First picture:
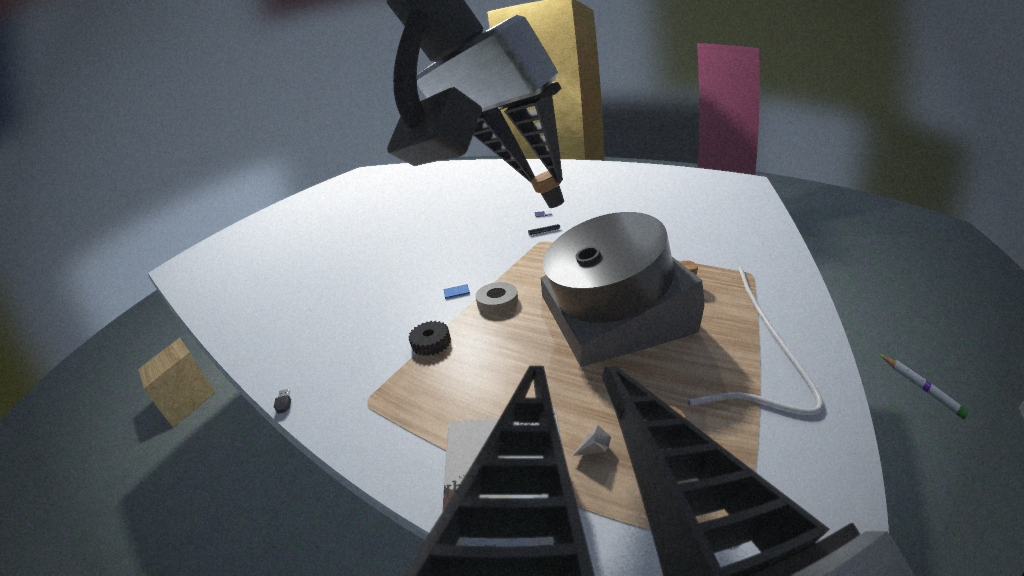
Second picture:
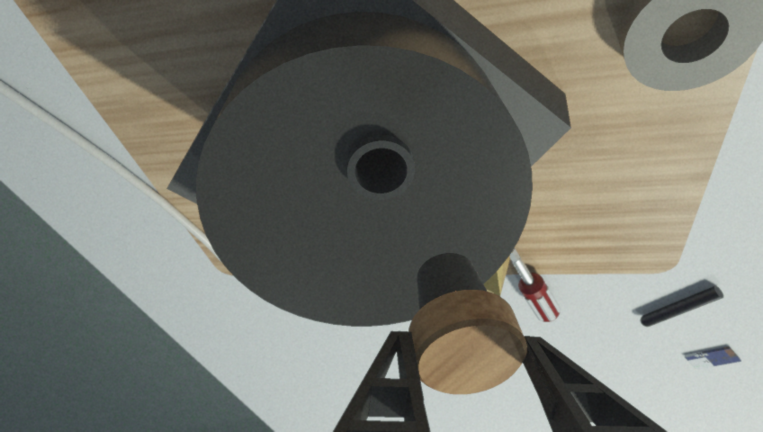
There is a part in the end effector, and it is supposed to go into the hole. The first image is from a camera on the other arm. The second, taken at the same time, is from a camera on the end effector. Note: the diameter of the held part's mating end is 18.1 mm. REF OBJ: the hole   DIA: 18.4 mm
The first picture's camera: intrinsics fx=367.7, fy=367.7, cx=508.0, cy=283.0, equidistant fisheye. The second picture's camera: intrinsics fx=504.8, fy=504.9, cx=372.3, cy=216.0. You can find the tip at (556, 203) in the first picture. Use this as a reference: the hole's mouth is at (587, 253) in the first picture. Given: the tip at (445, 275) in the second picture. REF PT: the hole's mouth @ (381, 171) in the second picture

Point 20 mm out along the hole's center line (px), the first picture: (581, 235)
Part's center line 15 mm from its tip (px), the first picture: (550, 189)
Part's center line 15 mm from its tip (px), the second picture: (458, 317)
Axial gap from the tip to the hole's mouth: 53.5 mm
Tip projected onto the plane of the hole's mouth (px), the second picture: (422, 172)
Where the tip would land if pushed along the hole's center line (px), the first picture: (575, 252)
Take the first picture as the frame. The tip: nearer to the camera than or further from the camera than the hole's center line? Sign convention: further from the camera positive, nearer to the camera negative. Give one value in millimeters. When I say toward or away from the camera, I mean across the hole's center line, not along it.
+10.4
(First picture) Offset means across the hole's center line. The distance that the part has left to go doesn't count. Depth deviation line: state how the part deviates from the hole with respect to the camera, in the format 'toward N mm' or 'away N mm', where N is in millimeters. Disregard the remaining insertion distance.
away 10.4 mm
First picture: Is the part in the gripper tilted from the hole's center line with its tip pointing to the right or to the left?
Right
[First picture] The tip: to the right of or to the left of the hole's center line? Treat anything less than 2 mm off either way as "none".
Left
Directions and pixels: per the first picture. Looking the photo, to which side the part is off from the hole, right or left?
Left
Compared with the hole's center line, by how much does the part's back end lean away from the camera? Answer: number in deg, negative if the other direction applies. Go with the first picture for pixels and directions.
+2
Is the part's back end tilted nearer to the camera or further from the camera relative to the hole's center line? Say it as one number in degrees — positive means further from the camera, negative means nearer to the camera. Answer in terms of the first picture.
+2
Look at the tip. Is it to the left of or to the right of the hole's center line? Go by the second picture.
Right
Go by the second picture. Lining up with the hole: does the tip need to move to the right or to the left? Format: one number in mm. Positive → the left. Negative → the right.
+14.3
